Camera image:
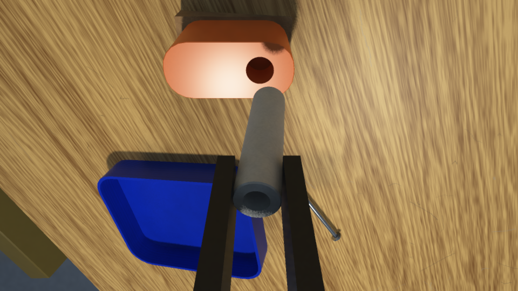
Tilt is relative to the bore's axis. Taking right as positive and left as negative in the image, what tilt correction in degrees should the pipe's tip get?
-5°

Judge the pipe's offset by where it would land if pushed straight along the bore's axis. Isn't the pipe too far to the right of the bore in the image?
Yes

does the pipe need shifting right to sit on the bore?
no
